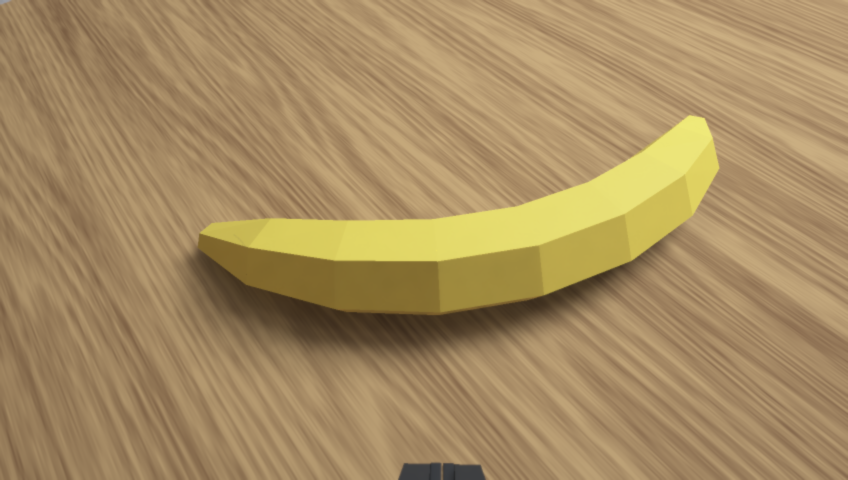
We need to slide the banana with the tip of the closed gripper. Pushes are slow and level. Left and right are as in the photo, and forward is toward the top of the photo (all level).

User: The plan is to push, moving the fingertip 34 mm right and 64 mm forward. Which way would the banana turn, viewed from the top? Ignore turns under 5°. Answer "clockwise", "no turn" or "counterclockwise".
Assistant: counterclockwise

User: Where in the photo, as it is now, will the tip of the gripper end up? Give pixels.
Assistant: [565, 226]

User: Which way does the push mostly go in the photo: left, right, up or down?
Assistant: up
